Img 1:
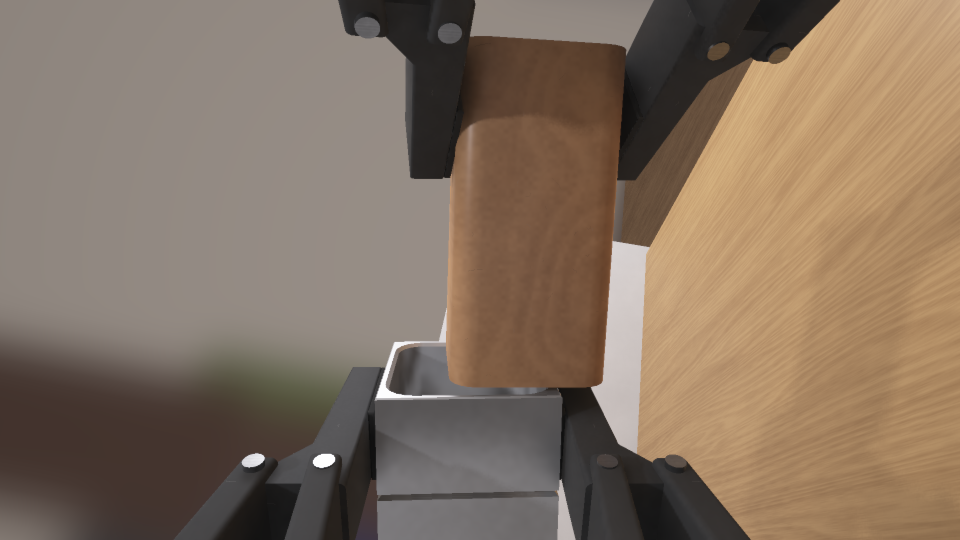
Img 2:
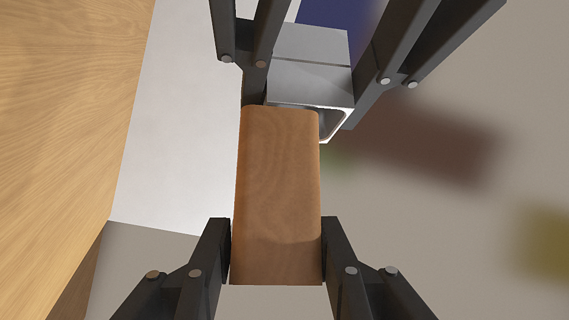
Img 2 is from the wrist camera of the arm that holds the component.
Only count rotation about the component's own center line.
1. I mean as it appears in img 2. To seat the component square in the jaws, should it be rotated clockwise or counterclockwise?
counterclockwise
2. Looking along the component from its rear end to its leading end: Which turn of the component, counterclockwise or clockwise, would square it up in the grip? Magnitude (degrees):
7° counterclockwise
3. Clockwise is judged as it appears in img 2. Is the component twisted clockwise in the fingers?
yes
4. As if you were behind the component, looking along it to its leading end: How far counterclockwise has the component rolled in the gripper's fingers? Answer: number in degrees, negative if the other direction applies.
-7
